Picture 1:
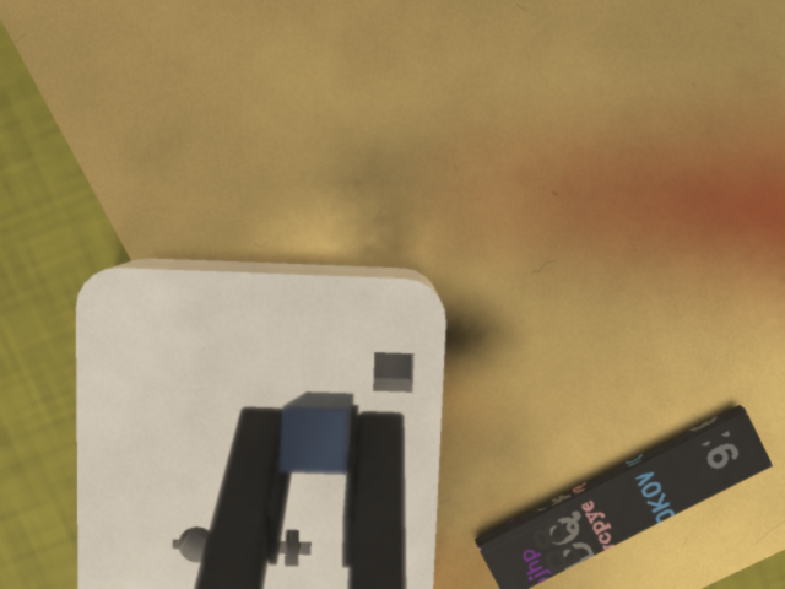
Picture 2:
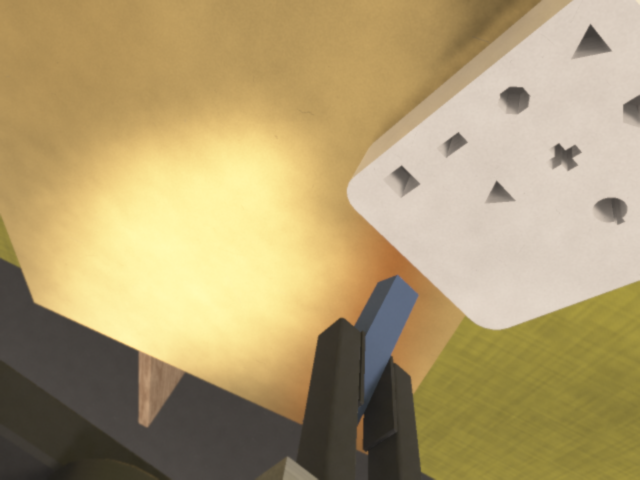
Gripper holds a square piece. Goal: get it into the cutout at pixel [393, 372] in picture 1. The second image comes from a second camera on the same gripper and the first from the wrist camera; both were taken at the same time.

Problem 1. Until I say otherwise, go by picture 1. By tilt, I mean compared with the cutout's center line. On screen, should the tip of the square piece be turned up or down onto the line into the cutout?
up
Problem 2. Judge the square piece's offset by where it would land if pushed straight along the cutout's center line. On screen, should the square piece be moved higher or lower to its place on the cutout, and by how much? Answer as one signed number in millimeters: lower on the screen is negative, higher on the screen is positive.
-0.7 mm
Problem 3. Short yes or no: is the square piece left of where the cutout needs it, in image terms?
Yes
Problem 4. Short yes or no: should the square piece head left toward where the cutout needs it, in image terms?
No
